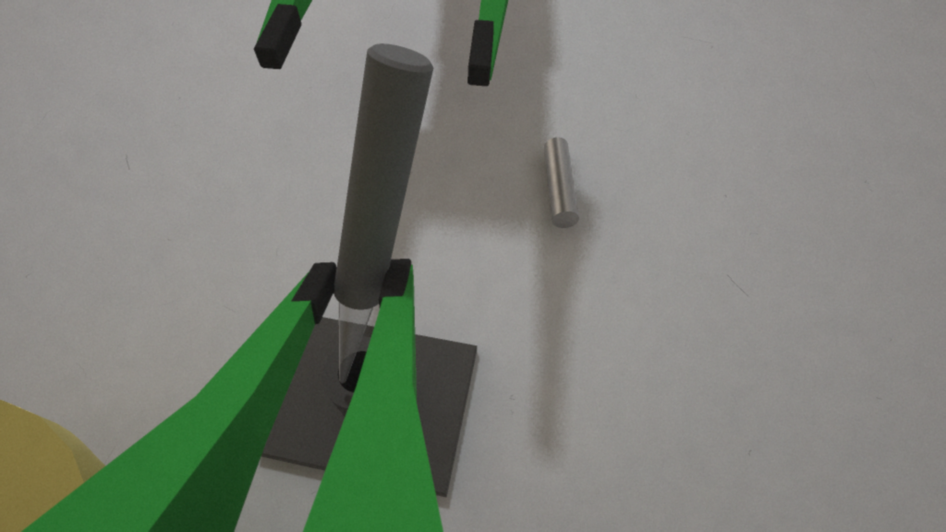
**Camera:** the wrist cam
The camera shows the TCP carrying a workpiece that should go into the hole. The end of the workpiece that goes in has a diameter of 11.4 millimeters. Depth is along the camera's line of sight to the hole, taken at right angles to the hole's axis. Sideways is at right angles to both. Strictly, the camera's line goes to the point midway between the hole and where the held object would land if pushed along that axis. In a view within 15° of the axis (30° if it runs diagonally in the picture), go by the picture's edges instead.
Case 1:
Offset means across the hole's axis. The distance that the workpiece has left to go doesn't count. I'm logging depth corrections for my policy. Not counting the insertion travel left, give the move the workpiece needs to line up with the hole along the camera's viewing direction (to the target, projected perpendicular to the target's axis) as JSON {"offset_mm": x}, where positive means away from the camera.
{"offset_mm": 2}

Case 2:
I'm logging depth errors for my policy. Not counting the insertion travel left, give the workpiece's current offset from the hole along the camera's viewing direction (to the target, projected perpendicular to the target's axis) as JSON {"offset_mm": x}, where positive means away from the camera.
{"offset_mm": -2}

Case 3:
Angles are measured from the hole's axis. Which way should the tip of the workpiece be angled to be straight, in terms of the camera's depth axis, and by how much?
Away from the camera, 7°

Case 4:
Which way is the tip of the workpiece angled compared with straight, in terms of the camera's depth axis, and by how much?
Toward the camera, 7°

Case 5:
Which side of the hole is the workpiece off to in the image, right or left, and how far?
Left, 7 mm

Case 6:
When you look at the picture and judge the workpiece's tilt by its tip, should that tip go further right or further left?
The tip should go further right.

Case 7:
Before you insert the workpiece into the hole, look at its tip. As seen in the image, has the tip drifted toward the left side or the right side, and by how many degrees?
The left side, 24 degrees
